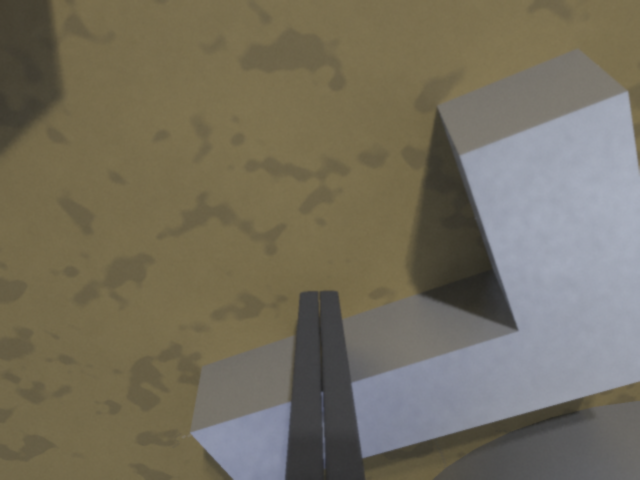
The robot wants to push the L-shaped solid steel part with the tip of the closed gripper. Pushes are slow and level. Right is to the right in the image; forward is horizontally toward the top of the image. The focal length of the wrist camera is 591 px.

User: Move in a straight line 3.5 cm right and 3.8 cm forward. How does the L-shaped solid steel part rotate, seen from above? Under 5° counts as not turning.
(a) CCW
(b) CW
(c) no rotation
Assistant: b
